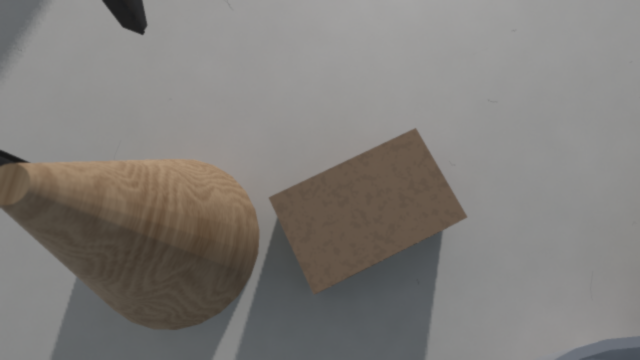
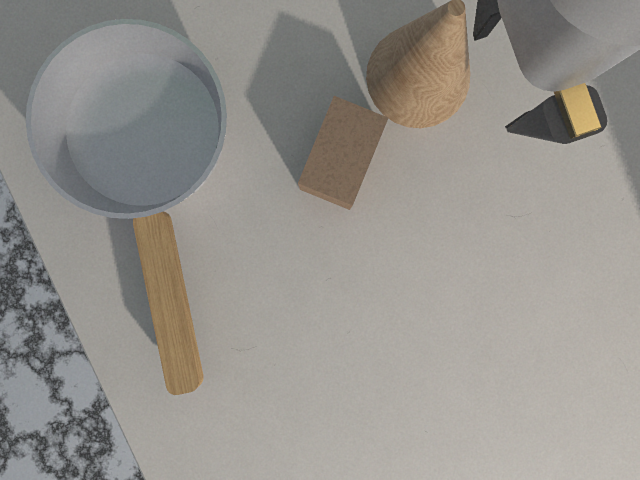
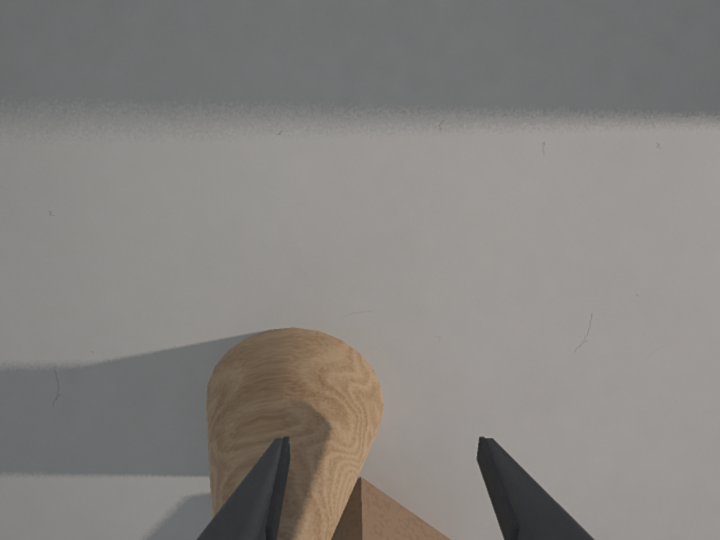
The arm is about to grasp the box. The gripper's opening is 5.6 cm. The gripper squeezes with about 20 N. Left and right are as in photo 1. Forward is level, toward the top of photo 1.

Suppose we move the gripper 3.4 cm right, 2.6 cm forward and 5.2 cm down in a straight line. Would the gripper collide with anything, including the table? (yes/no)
yes
